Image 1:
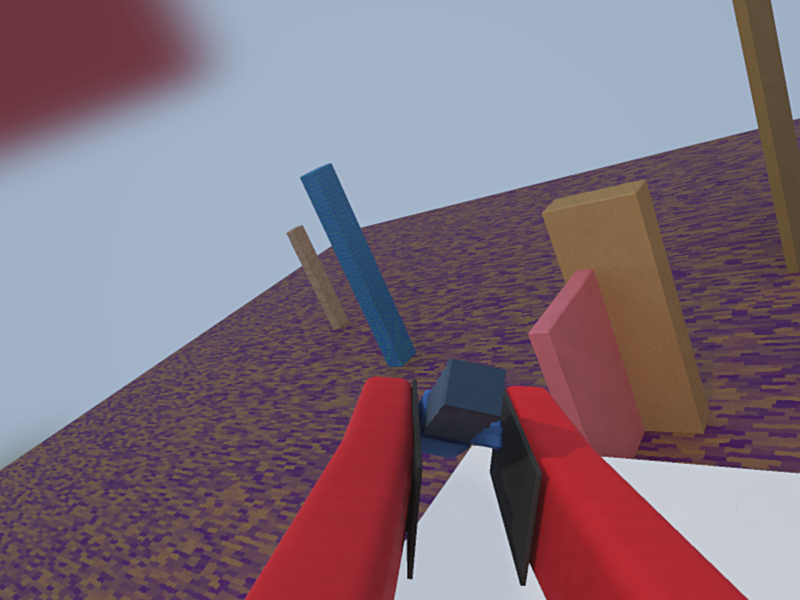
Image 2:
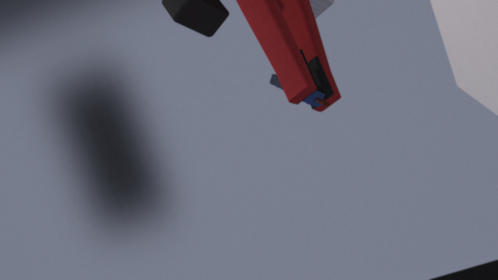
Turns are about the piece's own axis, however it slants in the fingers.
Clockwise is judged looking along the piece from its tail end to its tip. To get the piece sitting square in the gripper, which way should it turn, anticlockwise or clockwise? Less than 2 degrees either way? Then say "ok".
anticlockwise
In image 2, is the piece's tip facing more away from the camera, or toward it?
toward
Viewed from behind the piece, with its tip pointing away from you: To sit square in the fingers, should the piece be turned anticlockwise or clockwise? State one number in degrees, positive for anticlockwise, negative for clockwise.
8
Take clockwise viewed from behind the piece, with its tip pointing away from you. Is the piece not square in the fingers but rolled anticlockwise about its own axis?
no
